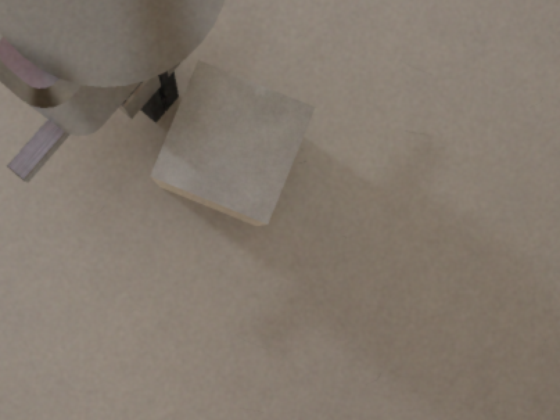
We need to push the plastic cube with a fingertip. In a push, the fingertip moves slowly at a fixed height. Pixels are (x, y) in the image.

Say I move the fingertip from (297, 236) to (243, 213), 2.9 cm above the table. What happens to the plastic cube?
It slides, and turns clockwise by about 20° (seen from above).
